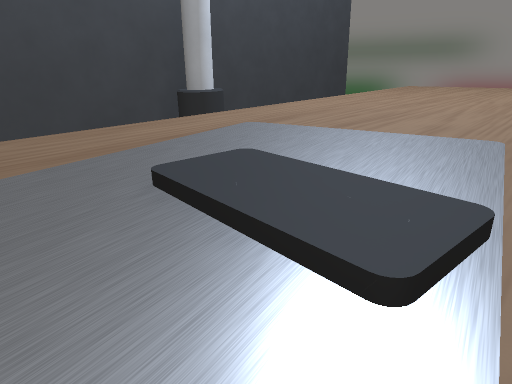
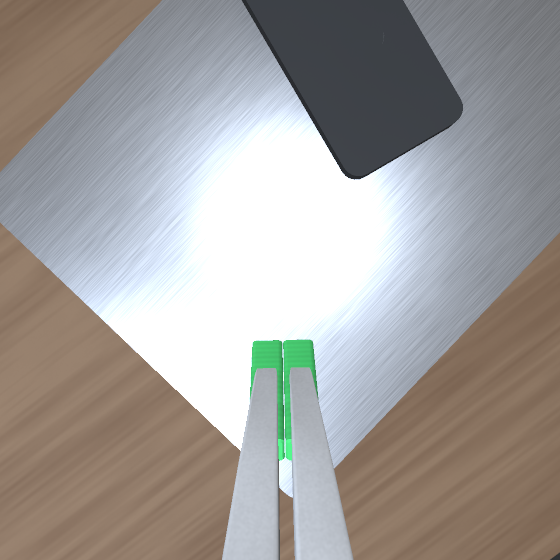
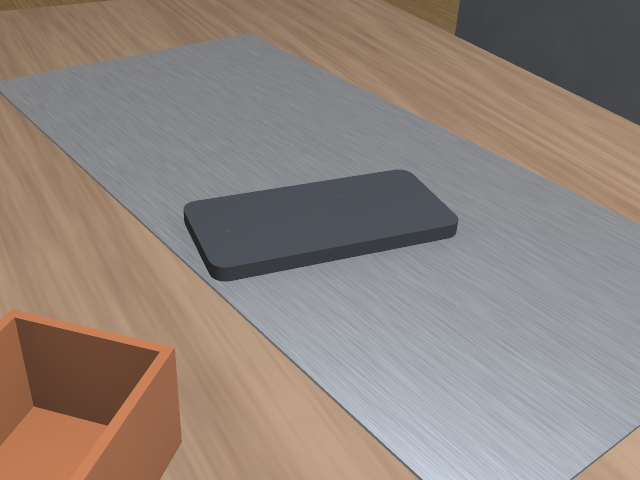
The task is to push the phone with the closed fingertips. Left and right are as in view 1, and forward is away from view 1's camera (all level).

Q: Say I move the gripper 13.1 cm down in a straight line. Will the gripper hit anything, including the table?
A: Yes.
